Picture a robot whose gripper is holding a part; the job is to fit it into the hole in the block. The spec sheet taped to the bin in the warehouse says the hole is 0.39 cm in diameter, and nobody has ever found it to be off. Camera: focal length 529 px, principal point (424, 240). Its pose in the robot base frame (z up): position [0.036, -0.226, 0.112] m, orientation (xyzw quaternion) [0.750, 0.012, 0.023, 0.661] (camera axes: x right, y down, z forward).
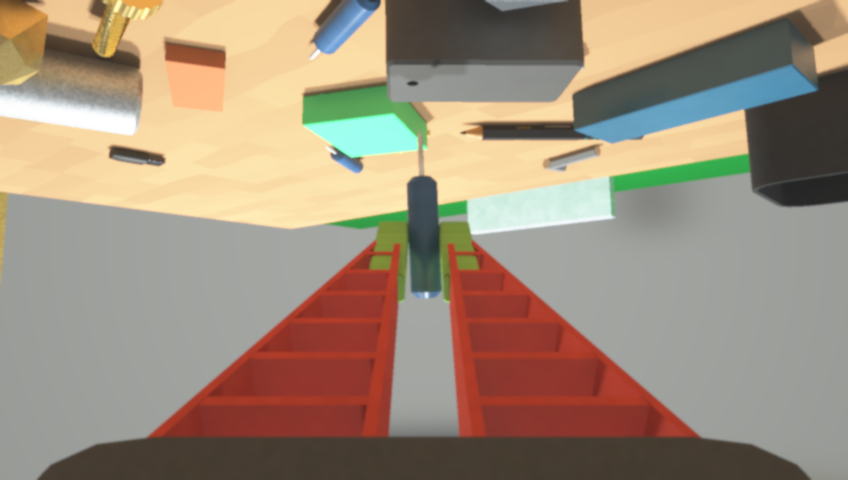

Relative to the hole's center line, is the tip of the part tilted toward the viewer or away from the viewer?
toward

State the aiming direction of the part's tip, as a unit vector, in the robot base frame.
[-0.03, 0.10, -0.99]

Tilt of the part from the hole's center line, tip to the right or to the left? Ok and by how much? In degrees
left, 1°

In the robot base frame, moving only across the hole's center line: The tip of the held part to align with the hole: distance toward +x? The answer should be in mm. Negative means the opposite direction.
-2.1

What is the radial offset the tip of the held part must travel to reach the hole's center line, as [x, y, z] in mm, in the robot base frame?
[-2.1, 0.1, 0.0]
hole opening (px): (412, 83)
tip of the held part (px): (419, 130)
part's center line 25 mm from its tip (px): (422, 203)
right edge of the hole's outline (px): (418, 83)
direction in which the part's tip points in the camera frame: [-0.04, -1.00, 0.03]
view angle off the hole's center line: 66°
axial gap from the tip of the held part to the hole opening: 16.7 mm
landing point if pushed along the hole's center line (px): (418, 83)
